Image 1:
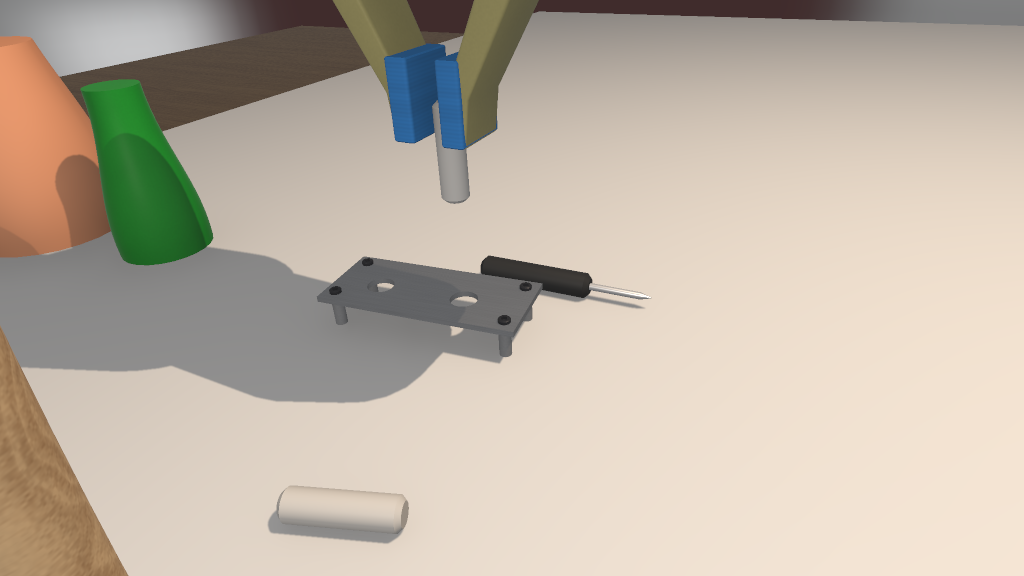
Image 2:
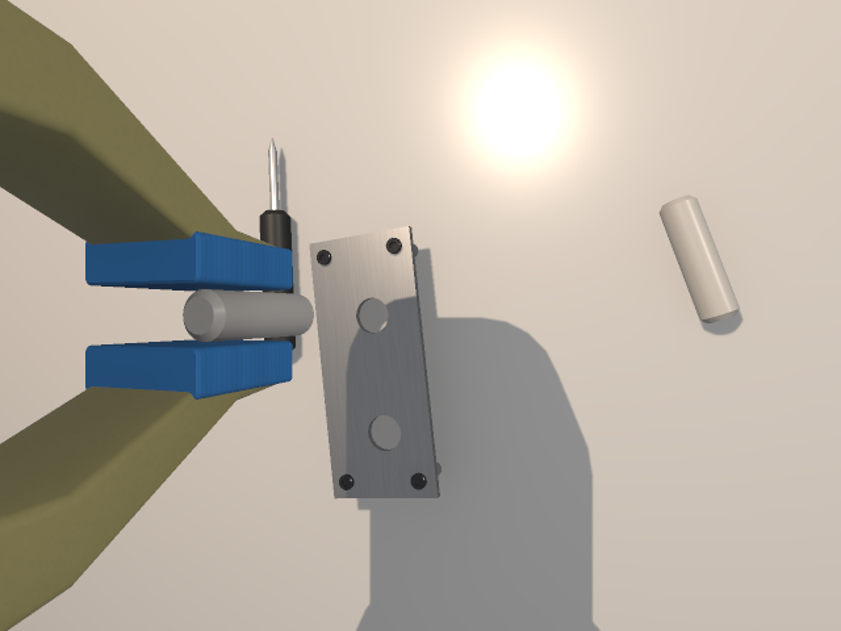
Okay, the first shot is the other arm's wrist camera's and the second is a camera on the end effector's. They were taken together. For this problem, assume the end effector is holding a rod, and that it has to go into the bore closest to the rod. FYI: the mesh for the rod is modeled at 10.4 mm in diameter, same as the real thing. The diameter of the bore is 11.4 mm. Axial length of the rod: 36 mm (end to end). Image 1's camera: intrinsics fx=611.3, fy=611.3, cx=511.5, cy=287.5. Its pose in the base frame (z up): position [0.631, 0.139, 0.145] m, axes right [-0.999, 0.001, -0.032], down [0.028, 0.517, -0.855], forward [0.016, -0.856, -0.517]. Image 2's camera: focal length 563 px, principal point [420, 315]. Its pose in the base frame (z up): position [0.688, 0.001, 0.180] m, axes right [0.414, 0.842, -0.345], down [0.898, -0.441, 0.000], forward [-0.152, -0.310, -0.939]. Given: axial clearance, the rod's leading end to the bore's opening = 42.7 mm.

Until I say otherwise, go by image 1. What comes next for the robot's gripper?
It's lined up and straight, so push it straight in.

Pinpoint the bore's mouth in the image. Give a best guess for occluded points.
[463, 298]

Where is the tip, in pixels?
[456, 199]

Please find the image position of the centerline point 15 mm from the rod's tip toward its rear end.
[452, 160]

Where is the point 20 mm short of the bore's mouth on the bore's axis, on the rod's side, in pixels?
[460, 254]

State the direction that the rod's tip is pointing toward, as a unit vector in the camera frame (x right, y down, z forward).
[0.04, 0.86, 0.51]

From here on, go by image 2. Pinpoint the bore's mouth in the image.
[372, 315]

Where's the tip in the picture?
[299, 314]

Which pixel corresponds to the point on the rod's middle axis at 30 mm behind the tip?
[218, 315]

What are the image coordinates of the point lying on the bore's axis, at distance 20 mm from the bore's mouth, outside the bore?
[342, 315]

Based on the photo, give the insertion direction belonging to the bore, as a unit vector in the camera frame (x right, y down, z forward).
[0.34, 0.00, 0.94]

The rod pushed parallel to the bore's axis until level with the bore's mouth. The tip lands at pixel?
[371, 314]

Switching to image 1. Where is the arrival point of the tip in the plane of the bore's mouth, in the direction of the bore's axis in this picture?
[464, 298]

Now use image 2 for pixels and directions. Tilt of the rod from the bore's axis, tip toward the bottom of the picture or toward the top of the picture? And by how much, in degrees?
0°
